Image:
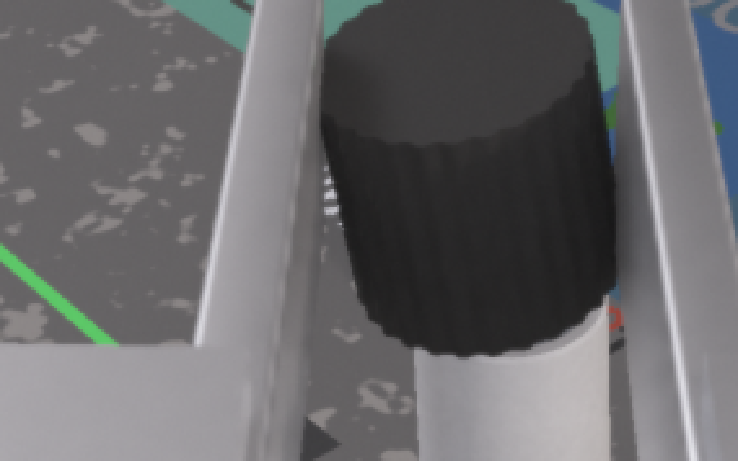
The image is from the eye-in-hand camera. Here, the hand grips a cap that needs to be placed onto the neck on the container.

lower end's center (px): (490, 263)
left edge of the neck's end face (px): (411, 302)
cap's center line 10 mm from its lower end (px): (468, 149)
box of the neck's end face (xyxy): [412, 242, 606, 360]
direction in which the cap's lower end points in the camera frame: [0.15, 0.88, 0.45]
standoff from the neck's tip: 5 mm
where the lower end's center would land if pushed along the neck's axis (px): (492, 323)
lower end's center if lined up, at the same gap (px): (507, 238)
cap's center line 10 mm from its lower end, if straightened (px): (485, 141)

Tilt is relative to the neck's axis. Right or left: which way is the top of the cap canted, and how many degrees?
Left, 7 degrees

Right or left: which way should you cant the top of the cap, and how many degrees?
Right, 7 degrees

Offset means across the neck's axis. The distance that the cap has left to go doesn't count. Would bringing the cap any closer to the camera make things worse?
Yes

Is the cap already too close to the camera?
Yes

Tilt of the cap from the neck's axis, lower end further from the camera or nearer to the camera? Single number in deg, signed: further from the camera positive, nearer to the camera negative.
+5

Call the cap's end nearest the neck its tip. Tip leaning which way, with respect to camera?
Away from the camera.
